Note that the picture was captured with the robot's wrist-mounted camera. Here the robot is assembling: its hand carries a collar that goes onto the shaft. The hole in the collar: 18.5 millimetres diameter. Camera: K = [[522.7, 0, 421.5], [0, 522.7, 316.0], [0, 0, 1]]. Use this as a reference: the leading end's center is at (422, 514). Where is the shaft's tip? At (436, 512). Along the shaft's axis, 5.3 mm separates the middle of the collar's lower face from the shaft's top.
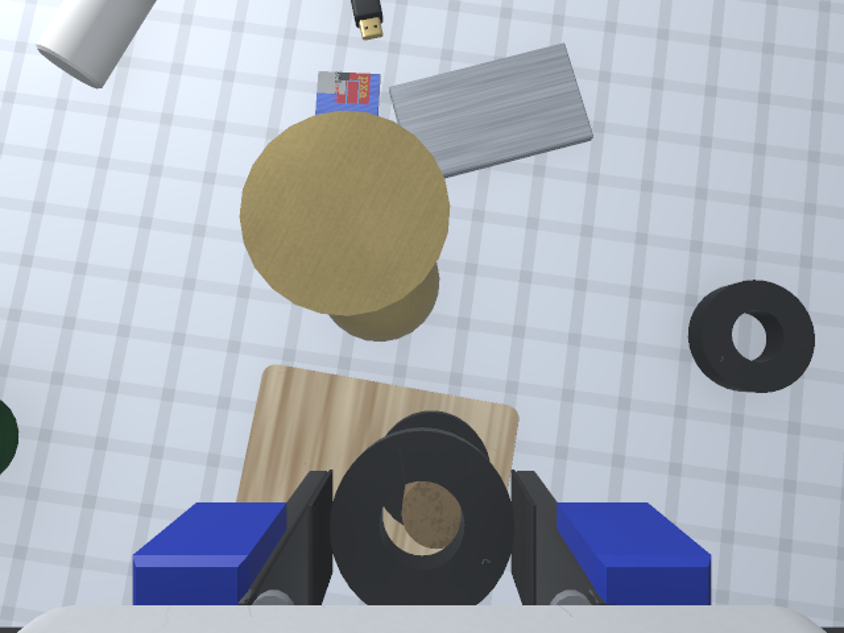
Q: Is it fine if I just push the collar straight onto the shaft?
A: No. Shift the collar 3.5 mm right and 1.1 mm down in the image. Then push it straight on.
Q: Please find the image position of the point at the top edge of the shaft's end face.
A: (436, 477)
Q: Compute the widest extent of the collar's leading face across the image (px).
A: 177
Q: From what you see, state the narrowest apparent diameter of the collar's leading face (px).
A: 169
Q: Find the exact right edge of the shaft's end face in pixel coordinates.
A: (471, 512)
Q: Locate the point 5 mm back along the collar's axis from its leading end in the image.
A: (422, 519)
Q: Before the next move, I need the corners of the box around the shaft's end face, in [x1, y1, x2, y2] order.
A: [401, 477, 471, 548]
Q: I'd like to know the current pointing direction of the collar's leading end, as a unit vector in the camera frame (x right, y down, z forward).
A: [0.00, 0.13, 0.99]
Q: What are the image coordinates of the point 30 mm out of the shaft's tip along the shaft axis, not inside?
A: (440, 556)
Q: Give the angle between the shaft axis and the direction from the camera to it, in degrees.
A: 15
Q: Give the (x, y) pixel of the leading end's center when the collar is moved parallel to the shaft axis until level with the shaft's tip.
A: (422, 508)
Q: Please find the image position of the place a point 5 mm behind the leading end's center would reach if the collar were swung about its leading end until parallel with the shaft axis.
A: (422, 520)
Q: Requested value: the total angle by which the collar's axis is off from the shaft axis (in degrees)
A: 2
